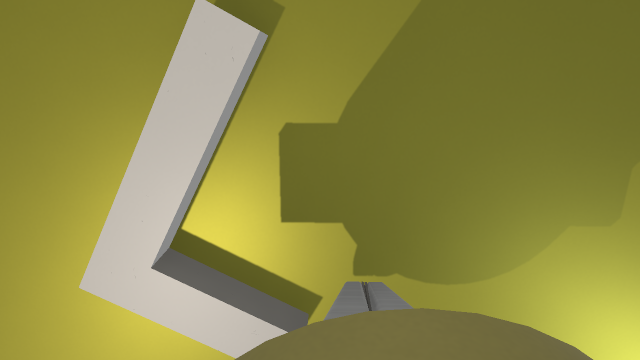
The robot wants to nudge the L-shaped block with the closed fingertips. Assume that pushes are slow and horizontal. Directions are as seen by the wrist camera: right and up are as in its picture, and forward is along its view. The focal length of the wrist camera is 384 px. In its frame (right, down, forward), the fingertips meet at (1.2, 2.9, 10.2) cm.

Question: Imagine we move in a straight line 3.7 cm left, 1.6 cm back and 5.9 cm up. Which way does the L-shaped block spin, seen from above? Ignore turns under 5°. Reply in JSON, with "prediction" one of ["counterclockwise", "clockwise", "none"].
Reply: {"prediction": "counterclockwise"}
